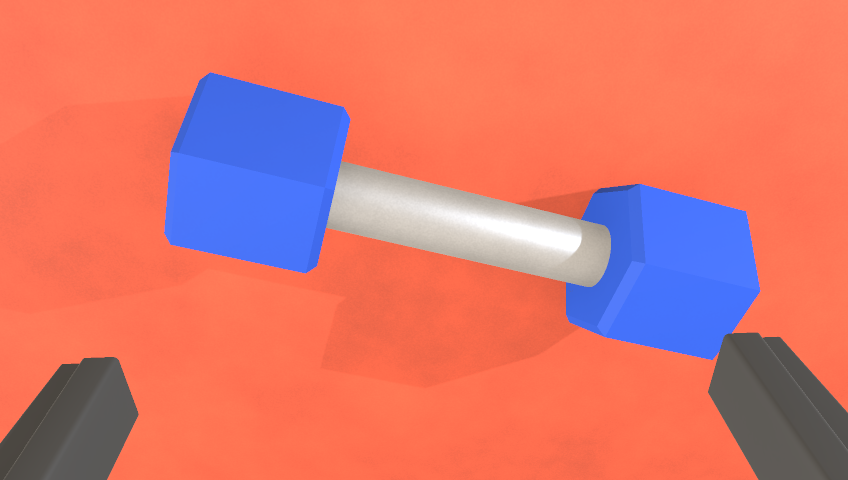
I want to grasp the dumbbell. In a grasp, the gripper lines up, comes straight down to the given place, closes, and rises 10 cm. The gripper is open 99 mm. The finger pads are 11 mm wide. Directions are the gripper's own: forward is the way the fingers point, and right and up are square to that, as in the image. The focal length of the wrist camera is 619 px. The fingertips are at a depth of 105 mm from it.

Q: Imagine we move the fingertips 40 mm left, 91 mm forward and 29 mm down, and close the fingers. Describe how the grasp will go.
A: It slips out of the fingers as they lift.
